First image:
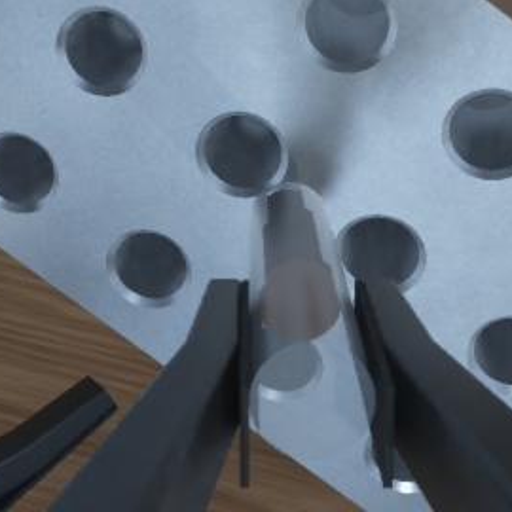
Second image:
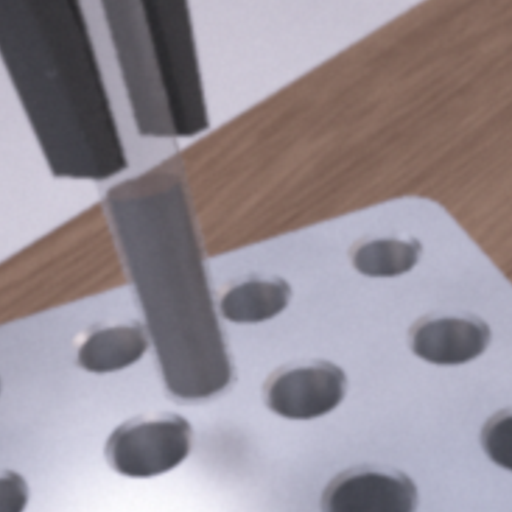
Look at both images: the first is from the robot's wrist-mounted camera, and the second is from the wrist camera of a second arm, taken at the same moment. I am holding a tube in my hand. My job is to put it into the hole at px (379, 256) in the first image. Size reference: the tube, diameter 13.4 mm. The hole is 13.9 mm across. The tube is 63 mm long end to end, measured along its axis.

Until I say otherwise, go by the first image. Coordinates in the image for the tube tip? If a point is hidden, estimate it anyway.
[288, 219]

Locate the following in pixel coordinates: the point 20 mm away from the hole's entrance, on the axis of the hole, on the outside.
[371, 320]

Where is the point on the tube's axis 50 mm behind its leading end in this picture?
[305, 347]

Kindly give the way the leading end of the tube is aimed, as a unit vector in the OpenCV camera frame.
[0.00, -0.15, 0.99]

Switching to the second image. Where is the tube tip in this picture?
[201, 387]

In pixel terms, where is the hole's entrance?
[304, 387]

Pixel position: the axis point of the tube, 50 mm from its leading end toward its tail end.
[114, 86]

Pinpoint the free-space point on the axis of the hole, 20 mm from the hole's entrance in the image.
[289, 303]

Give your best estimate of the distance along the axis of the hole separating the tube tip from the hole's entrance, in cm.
0.88 cm

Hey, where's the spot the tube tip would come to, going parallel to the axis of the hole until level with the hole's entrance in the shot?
[212, 421]

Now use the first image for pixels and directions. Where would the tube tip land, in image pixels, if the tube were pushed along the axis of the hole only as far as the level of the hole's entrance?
[295, 195]

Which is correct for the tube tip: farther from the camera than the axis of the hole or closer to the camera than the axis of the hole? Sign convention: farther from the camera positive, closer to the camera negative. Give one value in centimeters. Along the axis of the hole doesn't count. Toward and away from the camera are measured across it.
-0.81

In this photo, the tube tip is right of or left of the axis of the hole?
Left

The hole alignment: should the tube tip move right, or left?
Right

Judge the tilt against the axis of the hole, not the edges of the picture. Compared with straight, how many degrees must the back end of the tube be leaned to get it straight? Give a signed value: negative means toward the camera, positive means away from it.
+12°

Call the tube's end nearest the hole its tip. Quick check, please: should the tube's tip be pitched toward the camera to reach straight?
Yes

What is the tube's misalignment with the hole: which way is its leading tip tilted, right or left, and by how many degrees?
Left, 8 degrees

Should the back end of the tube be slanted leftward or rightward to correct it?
It should be slanted leftward.

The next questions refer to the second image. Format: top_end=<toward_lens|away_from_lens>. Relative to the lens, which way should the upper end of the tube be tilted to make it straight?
top_end=toward_lens

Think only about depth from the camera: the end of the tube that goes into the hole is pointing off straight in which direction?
Toward the camera
